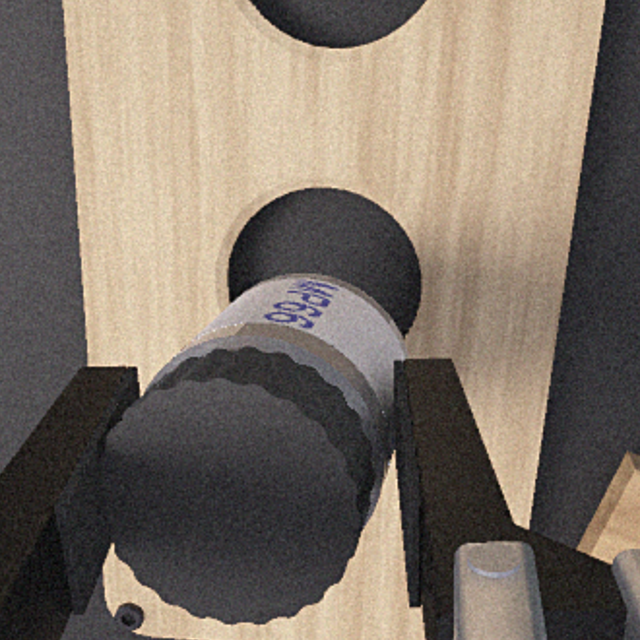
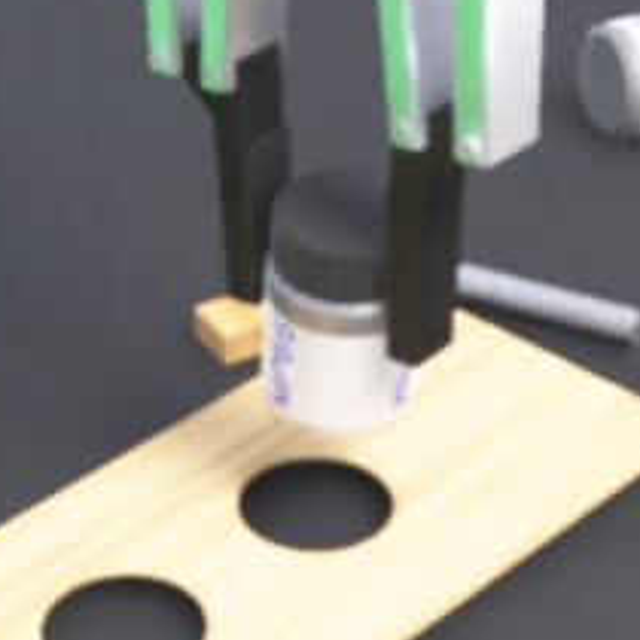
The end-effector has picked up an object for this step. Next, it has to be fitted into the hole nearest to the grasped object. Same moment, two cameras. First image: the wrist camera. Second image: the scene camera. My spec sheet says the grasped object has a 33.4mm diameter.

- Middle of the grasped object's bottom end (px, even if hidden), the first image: (311, 370)
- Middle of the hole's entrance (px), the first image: (323, 288)
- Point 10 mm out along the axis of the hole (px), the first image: (317, 304)
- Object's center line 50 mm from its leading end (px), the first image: (226, 506)
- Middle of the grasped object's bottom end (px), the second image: (336, 398)
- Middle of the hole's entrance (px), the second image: (315, 498)
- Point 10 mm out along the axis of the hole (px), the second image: (315, 463)
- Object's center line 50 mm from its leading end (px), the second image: (349, 213)
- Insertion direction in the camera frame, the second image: [0.04, 0.78, 0.62]
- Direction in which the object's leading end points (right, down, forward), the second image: [0.01, 0.72, 0.70]
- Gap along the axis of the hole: 24.1 mm
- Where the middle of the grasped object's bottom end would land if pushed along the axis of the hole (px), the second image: (334, 484)
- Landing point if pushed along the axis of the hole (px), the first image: (324, 324)
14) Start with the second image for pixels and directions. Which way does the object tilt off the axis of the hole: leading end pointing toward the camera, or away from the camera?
Away
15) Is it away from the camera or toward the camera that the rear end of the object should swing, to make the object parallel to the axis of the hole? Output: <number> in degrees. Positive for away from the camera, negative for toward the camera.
5
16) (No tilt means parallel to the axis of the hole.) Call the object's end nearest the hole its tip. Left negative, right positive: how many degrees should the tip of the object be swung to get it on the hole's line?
2°
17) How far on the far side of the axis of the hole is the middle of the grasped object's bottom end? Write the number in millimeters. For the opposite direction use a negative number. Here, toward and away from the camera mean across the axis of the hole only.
5.4
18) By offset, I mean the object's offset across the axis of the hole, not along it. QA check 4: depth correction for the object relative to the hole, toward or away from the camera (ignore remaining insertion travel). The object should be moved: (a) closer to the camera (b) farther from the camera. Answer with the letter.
a
